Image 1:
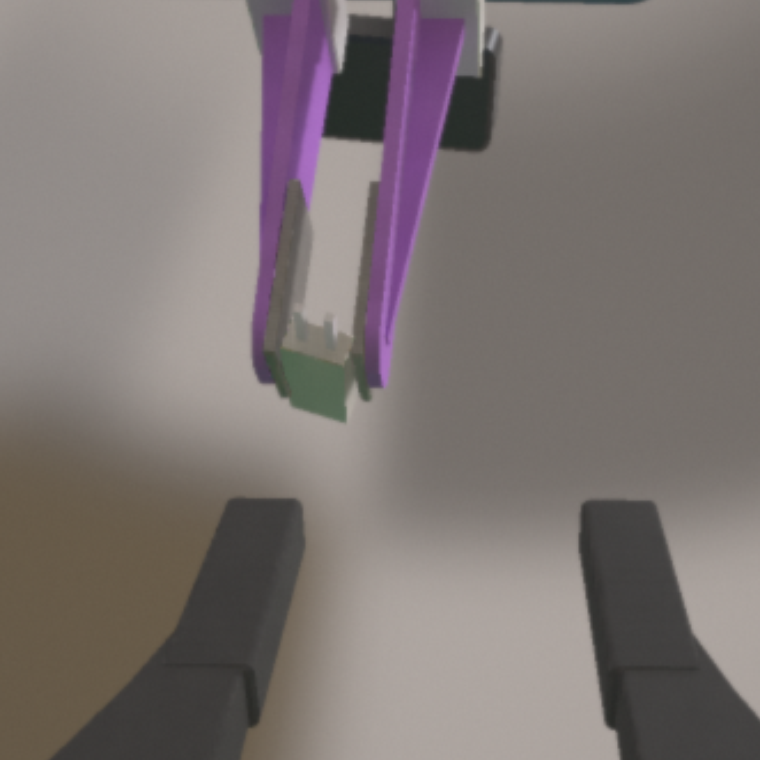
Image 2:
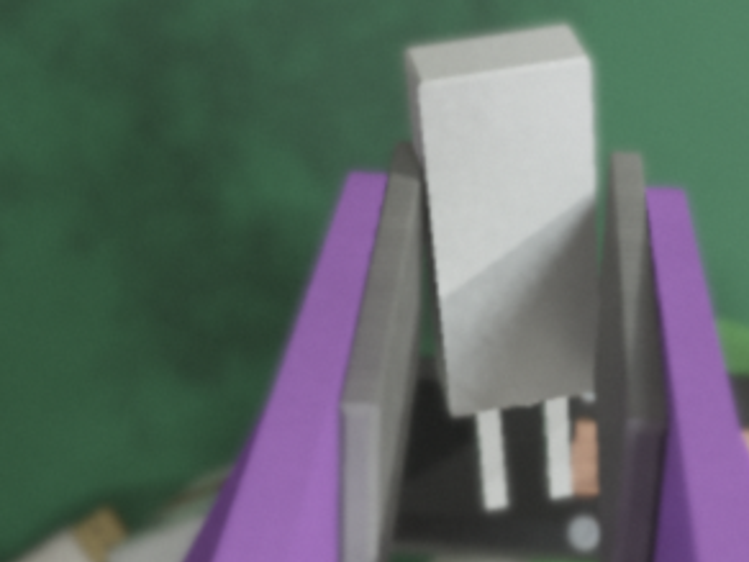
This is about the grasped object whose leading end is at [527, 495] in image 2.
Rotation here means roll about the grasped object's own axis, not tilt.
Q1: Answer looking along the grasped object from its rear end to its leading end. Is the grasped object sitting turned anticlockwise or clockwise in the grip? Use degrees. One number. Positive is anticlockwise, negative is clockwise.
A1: +13

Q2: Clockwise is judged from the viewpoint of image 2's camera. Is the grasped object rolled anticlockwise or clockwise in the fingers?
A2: Anticlockwise

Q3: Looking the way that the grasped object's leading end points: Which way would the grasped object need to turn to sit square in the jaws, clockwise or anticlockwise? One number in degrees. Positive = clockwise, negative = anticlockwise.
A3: +13
